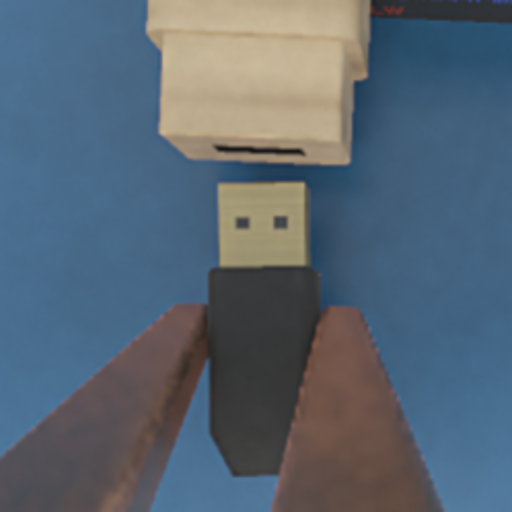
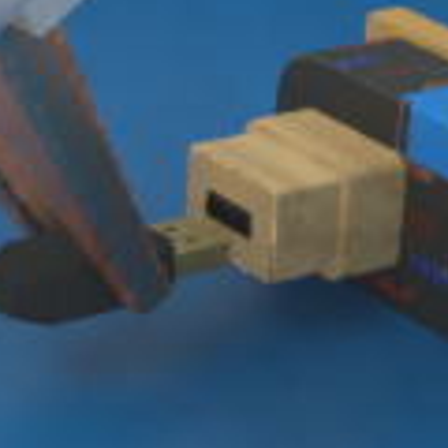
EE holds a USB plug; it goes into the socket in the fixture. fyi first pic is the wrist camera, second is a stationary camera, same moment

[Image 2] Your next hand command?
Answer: Tilt the USB plug's back end 3° away from the camera, pivoting on its tip. Move the USB plug 0.003 m up in the image and 0.002 m towards the camera. Then push it straight in.
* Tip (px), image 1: [264, 185]
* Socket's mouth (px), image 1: [259, 150]
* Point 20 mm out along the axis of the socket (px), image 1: [254, 295]
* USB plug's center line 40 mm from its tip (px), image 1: [267, 470]
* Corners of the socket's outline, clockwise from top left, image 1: [210, 144], [302, 148], [306, 155], [218, 152]
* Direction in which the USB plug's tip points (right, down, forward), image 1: [-0.02, -1.00, 0.04]
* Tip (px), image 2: [207, 240]
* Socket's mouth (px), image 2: [228, 214]
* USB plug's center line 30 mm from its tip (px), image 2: [53, 277]
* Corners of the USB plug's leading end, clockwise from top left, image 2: [184, 216], [232, 239], [230, 266], [182, 242]
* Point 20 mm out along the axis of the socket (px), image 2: [125, 237]
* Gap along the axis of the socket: 0.004 m
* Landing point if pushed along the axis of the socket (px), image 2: [227, 236]
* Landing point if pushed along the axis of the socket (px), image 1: [265, 156]
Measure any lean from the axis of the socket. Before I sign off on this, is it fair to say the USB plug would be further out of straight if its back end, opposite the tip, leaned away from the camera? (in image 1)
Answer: No
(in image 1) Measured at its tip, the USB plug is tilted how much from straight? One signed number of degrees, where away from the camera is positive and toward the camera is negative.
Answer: +2°
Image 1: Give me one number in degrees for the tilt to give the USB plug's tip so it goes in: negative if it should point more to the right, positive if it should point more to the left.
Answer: -3°
